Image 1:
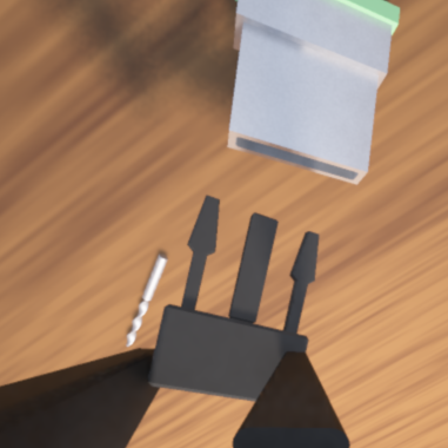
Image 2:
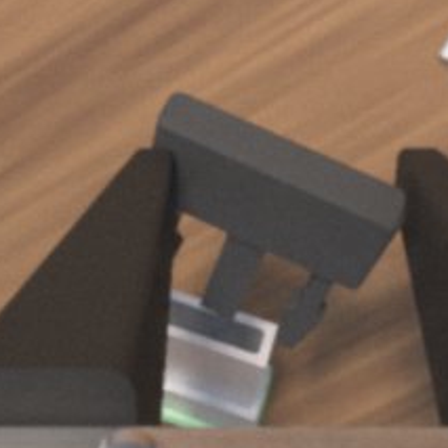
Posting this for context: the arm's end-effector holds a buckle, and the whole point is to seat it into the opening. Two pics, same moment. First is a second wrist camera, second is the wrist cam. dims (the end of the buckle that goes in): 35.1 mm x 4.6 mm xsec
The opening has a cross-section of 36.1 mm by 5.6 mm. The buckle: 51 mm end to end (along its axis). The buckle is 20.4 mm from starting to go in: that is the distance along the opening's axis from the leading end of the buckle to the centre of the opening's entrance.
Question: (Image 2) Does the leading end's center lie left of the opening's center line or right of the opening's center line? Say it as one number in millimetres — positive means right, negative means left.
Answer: 7.3
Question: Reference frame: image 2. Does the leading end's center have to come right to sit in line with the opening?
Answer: no
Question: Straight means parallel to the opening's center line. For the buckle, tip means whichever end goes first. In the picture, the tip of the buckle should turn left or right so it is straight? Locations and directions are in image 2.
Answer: right
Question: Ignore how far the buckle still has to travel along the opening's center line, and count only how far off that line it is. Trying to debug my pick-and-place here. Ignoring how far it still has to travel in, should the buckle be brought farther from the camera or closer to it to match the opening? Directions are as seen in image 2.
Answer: Farther
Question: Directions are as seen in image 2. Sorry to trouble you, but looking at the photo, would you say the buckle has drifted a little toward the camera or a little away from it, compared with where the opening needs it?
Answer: toward
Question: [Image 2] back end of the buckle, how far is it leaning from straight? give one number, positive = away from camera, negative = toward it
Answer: +5°
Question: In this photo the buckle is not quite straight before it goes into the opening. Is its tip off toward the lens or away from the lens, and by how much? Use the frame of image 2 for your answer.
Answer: Toward the lens, 5°
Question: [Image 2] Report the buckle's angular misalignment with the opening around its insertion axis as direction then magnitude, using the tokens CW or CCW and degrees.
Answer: CW 5
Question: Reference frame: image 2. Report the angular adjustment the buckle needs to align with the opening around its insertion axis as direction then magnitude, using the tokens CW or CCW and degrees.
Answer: CCW 5
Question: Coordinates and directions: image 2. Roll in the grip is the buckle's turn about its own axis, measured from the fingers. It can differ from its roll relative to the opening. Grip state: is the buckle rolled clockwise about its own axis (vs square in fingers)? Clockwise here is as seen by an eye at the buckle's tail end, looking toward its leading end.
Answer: yes
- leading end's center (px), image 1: (264, 217)
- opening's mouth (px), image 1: (299, 159)
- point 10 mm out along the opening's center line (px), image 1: (295, 192)
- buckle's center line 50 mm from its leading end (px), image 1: (225, 392)
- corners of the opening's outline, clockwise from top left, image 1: (236, 136), (359, 173), (353, 180), (235, 145)
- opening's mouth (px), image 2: (181, 315)
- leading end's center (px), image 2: (220, 304)
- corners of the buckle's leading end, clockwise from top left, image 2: (150, 259), (300, 329), (292, 350), (140, 278)
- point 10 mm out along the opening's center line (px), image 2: (183, 297)
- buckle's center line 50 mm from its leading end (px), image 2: (283, 158)
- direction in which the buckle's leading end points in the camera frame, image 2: [-0.20, 0.66, 0.73]
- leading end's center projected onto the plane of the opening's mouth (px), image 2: (212, 341)
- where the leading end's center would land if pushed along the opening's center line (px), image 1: (273, 146)
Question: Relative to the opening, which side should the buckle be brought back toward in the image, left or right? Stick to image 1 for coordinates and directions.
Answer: Right
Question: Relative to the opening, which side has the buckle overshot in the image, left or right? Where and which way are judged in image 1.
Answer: Left
